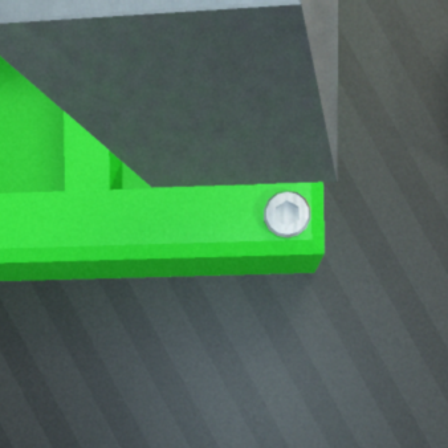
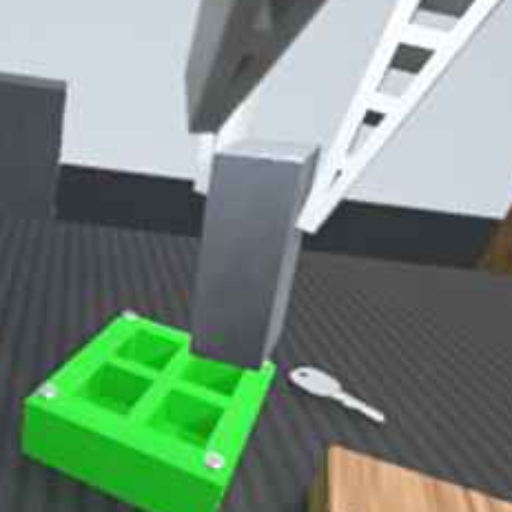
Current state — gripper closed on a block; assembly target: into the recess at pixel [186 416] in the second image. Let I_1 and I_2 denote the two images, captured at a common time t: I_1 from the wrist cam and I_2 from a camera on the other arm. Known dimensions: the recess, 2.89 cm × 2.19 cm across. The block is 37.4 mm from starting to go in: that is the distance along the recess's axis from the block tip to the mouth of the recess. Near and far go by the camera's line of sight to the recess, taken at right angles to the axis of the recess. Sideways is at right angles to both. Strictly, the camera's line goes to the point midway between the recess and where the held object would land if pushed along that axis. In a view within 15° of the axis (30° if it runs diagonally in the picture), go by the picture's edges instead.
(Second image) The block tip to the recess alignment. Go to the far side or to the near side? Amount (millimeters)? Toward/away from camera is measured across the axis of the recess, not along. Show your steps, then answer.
The second image: lower end at (235, 344), recess at (186, 416)
The first image: lower end at (243, 60), recess at (181, 90)
Let g be the gap along the axis, d the offset away from the second image's camera, and s the offset to the right in the second image
s ≈ 8.2 mm
In the second image it looks 25.0 mm out along the axis: 0.81 g + 0.58 d - 0.01 s = 25.0
In the first image it looks 1.4 mm out along the axis: 0.29 g + 0.96 d - 0.07 s = 1.4
Solving: g = 37.6 mm, d = -9.3 mm
So: far side, 9.3 mm

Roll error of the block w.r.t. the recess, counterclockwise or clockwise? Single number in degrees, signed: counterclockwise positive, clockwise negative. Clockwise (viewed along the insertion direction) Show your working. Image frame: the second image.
Across its lower end, its midline runs from (202, 336) to (270, 352)
Matched to the recess, that would run from (201, 336) to (270, 352)
So it's rolled about 1° clockwise
So: -1

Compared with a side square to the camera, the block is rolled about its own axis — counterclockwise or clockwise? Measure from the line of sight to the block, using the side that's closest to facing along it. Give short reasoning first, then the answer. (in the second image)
Across its lower end, its midline runs from (202, 336) to (270, 352)
Square to the camera, that would run from (200, 338) to (271, 349)
So it's rolled about 11° clockwise
So: clockwise

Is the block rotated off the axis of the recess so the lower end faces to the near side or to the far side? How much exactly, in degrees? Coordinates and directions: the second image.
0°

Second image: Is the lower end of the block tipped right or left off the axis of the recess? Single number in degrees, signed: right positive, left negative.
7

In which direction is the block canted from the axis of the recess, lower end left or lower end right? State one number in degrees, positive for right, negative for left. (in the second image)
7
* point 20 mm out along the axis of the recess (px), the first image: (170, 45)
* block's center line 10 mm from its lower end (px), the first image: (231, 31)
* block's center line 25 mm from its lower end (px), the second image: (249, 265)
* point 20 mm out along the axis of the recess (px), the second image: (200, 369)
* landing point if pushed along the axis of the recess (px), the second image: (205, 438)
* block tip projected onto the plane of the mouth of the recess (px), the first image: (245, 141)
